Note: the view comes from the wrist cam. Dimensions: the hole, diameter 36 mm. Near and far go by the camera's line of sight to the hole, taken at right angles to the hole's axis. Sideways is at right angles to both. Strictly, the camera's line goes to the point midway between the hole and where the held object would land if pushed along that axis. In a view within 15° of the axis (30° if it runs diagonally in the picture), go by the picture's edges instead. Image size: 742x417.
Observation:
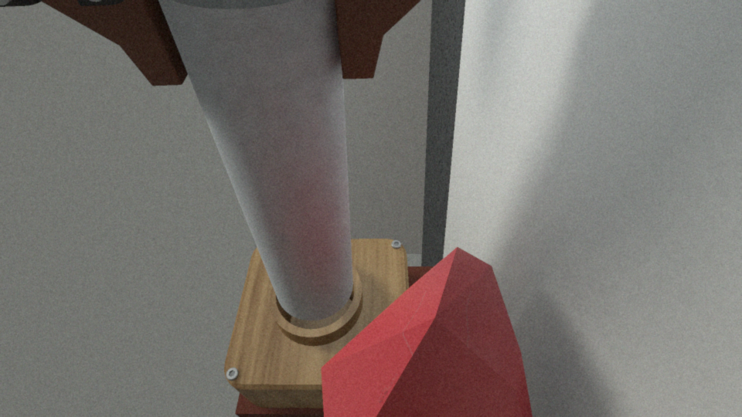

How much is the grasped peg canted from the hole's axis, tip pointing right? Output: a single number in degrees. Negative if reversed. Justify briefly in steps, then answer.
Tip at [315, 286]
50 mm back along its center line: [299, 209]
If it were straight, that would be at [292, 209]
The difference has a component of 6.1 px right
At about 3.28 px/mm, that's 6.1 / 3.28 = 1.9 mm
Its tail end leans asin(1.9 / 50) = 2° that way, so its tip points left
=> -2
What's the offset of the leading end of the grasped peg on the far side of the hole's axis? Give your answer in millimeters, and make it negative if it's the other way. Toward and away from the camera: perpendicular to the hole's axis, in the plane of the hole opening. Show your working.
Tip at [315, 286], hole at [315, 291]
Gap along the axis ≈ 16.5 mm
Pushed straight in, it lands at [320, 303]
Its miss has a component of 13.7 px towards the camera
Scale that way ≈ 1.98 px/mm
Offset = 13.7 / 1.98 = 6.9 mm
=> -6.9
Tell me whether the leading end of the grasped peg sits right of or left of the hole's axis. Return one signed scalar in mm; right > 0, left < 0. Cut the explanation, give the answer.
0.6
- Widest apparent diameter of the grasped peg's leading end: 67 px
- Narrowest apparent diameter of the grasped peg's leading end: 58 px
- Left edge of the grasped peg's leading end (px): [282, 296]
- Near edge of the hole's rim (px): [325, 326]
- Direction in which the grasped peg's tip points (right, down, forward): [-0.01, 0.64, 0.77]
